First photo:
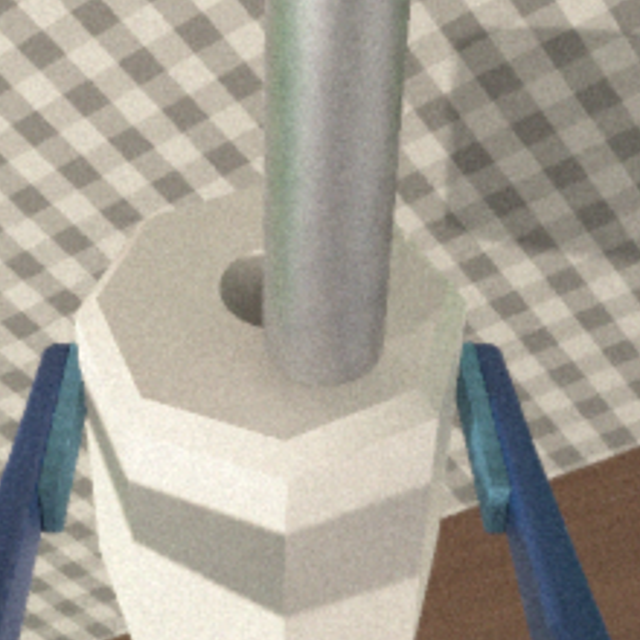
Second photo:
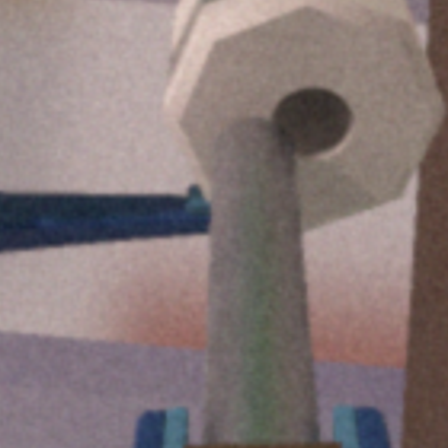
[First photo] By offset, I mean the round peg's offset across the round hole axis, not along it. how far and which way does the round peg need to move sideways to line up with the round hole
5.1 mm left
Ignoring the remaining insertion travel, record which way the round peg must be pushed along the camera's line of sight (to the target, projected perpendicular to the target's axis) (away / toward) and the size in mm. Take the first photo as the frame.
Away, 8.5 mm
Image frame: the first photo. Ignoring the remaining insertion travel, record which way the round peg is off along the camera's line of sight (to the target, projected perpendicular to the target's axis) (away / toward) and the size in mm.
Toward, 8.5 mm
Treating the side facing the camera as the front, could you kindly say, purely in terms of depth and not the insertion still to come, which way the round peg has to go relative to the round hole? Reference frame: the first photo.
Toward the back
